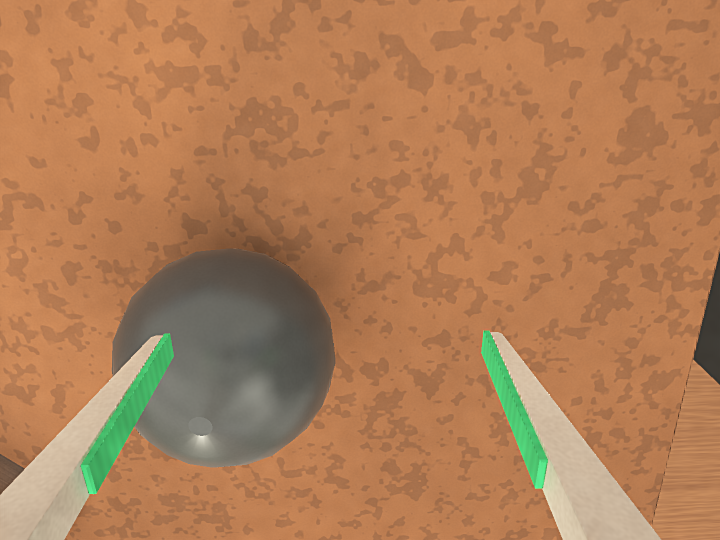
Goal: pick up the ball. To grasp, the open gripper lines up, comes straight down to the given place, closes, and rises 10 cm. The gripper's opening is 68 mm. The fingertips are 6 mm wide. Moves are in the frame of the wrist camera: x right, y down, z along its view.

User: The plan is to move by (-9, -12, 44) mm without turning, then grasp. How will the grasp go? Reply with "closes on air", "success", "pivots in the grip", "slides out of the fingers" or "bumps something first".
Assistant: bumps something first
